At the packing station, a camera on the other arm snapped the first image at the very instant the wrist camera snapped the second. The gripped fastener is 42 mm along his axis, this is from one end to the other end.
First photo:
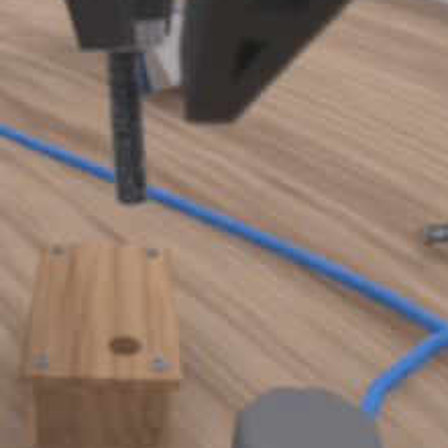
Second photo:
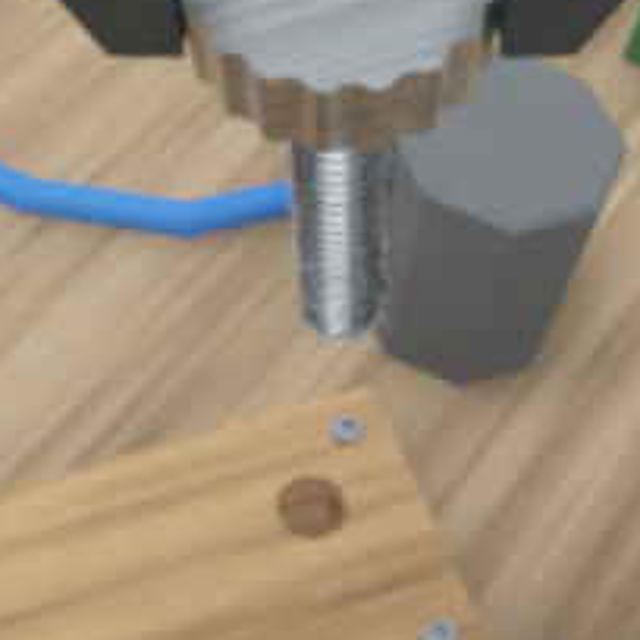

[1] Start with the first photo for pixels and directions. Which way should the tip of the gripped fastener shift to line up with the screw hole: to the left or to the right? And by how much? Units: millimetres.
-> left, 0.4 mm
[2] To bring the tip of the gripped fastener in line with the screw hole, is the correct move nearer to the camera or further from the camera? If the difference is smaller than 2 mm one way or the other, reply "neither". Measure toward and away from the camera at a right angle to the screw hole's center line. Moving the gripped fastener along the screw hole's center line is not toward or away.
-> neither
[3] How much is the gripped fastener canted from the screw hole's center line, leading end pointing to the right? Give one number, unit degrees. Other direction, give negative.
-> 5.2
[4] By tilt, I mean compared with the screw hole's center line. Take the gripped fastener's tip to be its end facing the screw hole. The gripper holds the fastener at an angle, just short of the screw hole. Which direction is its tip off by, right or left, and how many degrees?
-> Right, 5.2 degrees
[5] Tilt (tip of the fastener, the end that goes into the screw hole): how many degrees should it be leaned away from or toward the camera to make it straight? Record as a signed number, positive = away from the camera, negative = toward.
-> 8.6°
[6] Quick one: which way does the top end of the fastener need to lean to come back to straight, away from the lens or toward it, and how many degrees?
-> Toward the lens, 8.6°
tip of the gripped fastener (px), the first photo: (131, 201)
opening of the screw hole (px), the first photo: (124, 345)
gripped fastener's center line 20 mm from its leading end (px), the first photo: (126, 117)
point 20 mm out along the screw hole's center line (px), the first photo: (127, 279)
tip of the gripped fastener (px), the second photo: (340, 305)
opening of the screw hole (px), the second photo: (311, 507)
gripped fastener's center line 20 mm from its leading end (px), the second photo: (340, 175)
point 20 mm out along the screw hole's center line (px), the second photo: (327, 423)
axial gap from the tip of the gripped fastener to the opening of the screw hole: 40.8 mm
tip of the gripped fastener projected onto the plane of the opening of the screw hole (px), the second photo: (304, 506)
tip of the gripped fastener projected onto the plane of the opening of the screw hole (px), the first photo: (126, 344)
